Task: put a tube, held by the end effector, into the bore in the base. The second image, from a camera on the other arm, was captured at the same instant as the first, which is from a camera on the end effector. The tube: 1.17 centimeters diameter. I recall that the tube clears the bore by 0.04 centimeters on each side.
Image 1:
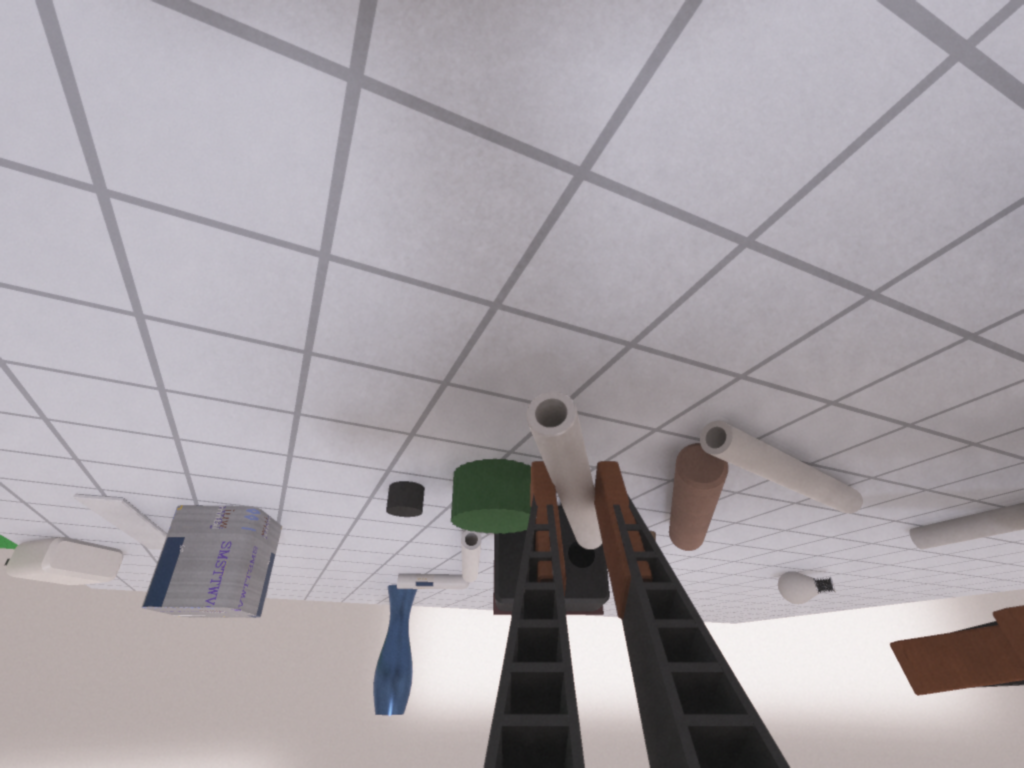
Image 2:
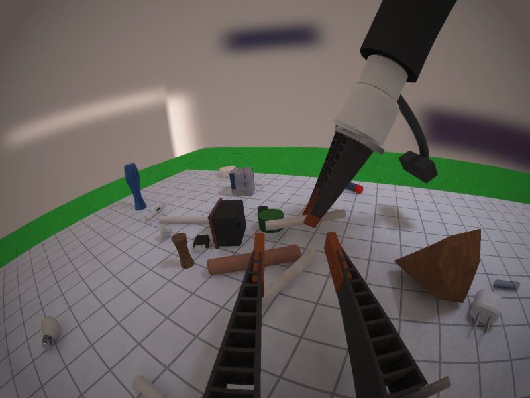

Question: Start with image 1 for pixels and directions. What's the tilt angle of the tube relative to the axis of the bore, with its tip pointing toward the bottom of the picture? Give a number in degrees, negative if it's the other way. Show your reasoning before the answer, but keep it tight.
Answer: Tip at (590, 534)
50 mm back along its center line: (577, 493)
If it were straight, that would be at (611, 494)
The difference has a component of 1.6 px toward the top of the picture
At about 3.03 px/mm, that's 1.6 / 3.03 = 0.5 mm
Its back end leans asin(0.5 / 50) = 1° that way, so its tip points toward the bottom of the picture
So: 1
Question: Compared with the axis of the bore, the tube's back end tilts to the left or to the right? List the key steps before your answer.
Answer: Tip at (590, 534)
50 mm back along its center line: (577, 493)
If it were straight, that would be at (611, 494)
The difference has a component of 34.2 px to the left
At about 3.11 px/mm, that's 34.2 / 3.11 = 11.0 mm
Its back end leans asin(11.0 / 50) = 13° that way, so its tip points to the right
So: Left
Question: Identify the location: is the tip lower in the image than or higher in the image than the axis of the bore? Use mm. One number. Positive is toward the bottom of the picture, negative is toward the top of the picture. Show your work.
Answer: Tip at (590, 534), bore at (581, 554)
Gap along the axis ≈ 32.4 mm
Pushed straight in, it lands at (580, 552)
Its miss has a component of 1.7 px toward the top of the picture
Scale that way ≈ 2.24 px/mm
Offset = 1.7 / 2.24 = 0.8 mm
So: -0.8
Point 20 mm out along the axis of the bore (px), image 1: (587, 543)
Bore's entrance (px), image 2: (239, 226)
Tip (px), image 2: (265, 225)
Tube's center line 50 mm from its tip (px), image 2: (304, 219)
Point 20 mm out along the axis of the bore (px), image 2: (255, 225)
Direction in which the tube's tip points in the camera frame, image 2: [-0.98, 0.13, -0.12]
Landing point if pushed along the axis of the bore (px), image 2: (239, 226)
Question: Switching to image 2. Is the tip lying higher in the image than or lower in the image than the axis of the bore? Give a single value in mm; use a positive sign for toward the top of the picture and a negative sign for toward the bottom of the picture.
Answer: -0.4
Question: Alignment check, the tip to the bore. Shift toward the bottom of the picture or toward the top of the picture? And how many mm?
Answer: Up, 0.4 mm
